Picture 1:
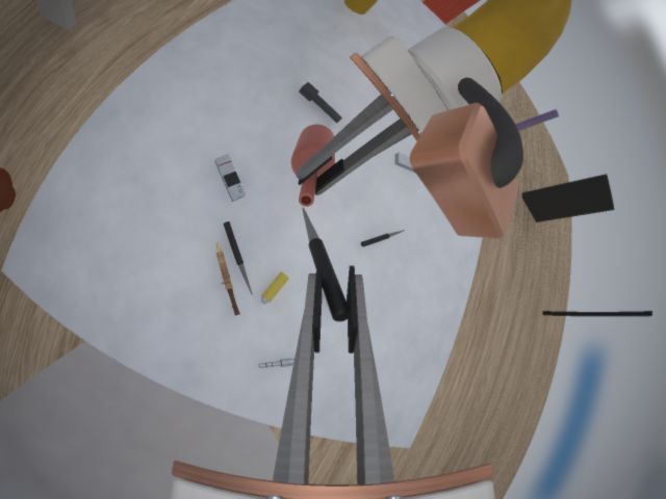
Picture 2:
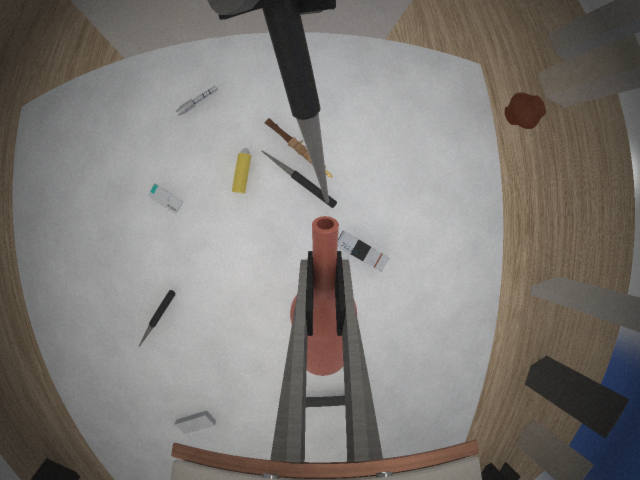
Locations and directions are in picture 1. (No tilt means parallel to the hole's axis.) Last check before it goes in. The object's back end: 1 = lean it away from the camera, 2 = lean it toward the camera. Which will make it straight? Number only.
1

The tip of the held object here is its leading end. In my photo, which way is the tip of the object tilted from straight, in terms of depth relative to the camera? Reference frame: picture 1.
Away from the camera

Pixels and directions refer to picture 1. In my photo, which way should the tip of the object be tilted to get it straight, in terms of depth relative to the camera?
Toward the camera

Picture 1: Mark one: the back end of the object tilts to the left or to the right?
right

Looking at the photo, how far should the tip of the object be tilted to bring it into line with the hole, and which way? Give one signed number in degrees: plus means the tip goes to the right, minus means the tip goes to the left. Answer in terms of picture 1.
15.4°

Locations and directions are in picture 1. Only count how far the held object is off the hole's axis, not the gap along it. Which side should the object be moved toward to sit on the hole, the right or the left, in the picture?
right

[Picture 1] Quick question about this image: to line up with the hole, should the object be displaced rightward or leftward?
It should be displaced rightward.
